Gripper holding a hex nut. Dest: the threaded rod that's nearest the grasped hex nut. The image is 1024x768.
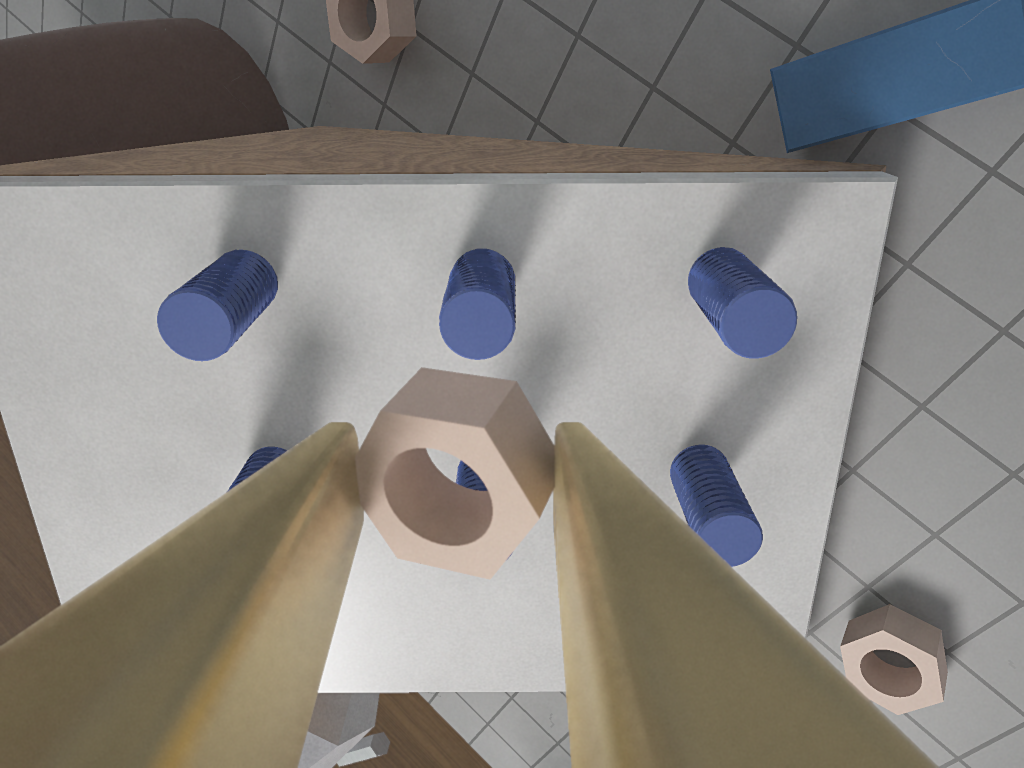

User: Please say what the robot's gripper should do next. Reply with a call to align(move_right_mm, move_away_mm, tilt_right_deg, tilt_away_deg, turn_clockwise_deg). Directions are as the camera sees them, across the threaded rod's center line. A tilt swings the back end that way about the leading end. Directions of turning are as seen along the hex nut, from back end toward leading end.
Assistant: align(-1.2, -3.0, 18, -7, 0)
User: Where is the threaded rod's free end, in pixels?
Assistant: (476, 325)
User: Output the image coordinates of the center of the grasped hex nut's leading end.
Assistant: (472, 446)
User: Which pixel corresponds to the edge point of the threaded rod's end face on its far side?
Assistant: (473, 360)
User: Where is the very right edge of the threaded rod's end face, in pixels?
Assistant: (514, 329)
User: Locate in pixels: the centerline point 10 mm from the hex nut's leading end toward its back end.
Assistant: (438, 497)
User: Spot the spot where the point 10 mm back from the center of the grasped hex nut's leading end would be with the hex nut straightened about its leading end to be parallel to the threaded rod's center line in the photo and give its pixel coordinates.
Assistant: (468, 493)
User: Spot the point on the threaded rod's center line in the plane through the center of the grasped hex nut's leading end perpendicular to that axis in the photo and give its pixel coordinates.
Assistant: (465, 422)
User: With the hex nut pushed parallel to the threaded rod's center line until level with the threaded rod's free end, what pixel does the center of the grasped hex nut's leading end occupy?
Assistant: (482, 344)
